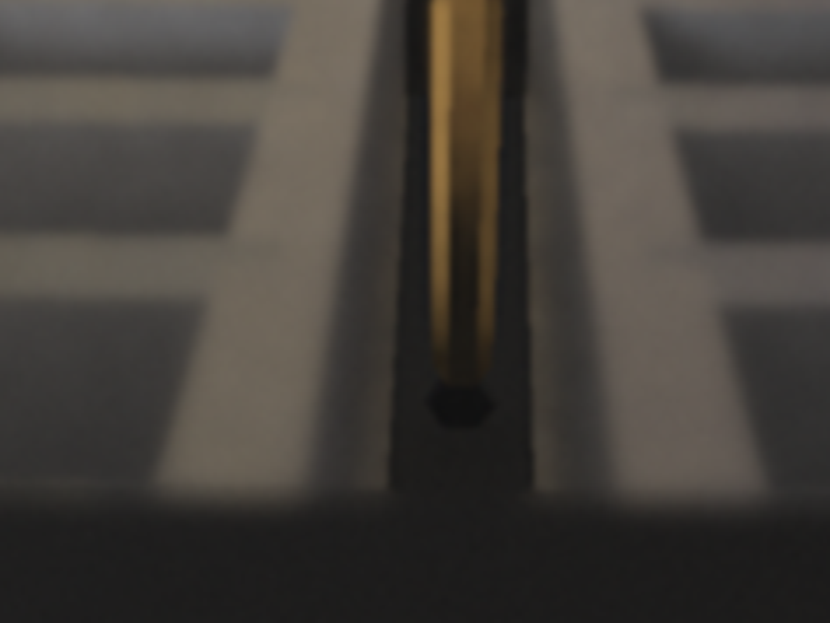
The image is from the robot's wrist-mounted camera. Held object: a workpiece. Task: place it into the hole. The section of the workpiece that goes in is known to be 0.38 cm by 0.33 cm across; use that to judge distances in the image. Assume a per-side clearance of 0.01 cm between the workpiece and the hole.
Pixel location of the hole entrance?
(461,400)
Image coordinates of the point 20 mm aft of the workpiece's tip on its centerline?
(465,155)
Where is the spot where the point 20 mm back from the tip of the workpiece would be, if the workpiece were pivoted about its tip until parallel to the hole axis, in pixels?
(465,155)
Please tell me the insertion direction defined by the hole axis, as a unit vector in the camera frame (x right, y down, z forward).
[-0.02, 0.77, 0.63]
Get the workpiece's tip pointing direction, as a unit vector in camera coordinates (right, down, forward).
[-0.02, 0.77, 0.63]
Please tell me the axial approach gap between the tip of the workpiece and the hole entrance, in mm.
3.6
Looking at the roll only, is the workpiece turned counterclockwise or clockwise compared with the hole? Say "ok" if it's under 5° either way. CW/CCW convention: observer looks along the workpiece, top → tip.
ok
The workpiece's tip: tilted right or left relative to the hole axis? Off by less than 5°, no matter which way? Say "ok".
ok
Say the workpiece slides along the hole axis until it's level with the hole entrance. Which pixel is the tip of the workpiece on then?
(462,401)
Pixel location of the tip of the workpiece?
(462,366)
